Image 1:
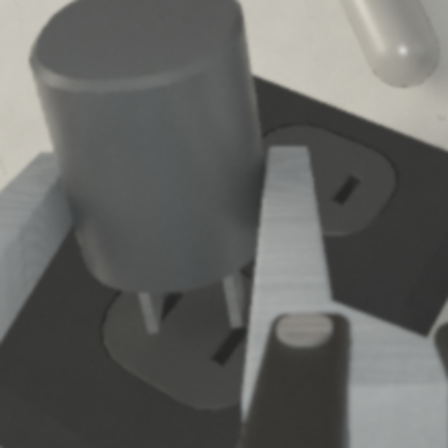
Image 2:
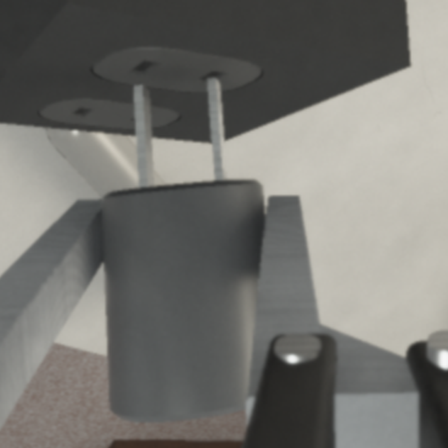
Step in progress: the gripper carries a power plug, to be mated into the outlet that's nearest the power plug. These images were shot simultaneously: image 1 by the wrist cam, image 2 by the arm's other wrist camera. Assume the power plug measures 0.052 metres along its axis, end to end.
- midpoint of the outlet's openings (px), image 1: (197, 324)
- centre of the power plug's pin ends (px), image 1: (197, 315)
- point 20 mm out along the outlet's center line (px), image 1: (185, 237)
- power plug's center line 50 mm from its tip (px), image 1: (140, 40)
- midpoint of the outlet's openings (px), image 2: (178, 72)
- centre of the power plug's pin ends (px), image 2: (177, 82)
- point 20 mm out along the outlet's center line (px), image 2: (174, 186)
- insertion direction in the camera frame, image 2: [-0.02, -0.95, 0.31]
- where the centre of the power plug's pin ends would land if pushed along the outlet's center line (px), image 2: (177, 73)
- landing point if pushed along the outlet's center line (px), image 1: (198, 322)
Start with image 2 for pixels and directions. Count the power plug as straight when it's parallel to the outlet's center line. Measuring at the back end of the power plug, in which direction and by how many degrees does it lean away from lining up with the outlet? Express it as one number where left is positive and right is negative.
-5°
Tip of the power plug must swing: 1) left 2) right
2
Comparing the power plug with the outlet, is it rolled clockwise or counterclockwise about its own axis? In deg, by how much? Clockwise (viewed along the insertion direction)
counterclockwise, 32°
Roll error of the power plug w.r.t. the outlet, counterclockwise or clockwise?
counterclockwise
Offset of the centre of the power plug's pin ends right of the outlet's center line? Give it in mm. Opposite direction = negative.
0
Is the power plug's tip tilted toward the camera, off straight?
Yes.
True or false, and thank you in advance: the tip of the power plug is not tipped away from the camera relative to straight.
True
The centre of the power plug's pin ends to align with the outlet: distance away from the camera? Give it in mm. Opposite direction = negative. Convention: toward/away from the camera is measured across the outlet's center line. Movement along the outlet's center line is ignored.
0
